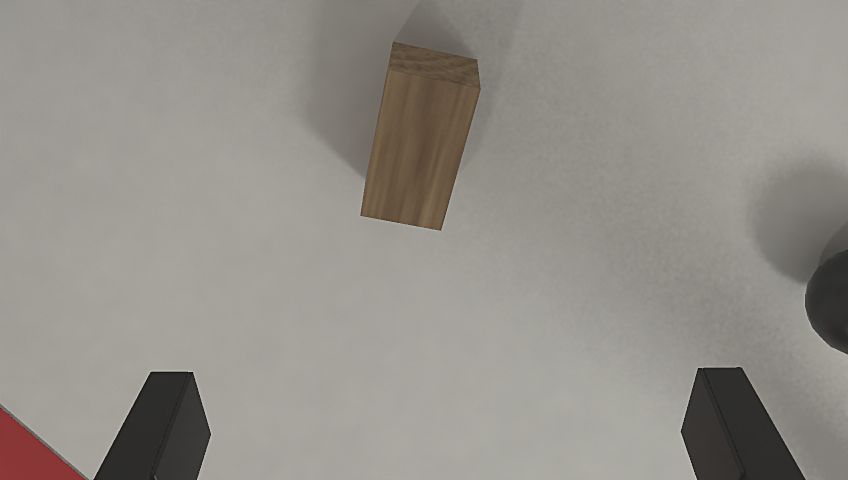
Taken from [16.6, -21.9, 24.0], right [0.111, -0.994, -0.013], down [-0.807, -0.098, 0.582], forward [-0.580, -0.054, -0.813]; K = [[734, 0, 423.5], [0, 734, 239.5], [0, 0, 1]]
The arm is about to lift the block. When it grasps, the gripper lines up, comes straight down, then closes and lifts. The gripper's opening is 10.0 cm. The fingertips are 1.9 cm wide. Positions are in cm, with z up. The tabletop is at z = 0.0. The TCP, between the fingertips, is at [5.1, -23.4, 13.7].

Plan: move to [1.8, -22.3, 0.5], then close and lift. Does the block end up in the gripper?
Yes

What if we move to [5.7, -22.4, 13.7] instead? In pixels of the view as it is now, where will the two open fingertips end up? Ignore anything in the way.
[146, 379] and [644, 376]

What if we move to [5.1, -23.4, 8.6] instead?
[252, 255] and [633, 251]

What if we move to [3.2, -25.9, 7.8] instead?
[344, 301] and [693, 298]

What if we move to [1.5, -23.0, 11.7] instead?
[216, 439] and [606, 437]
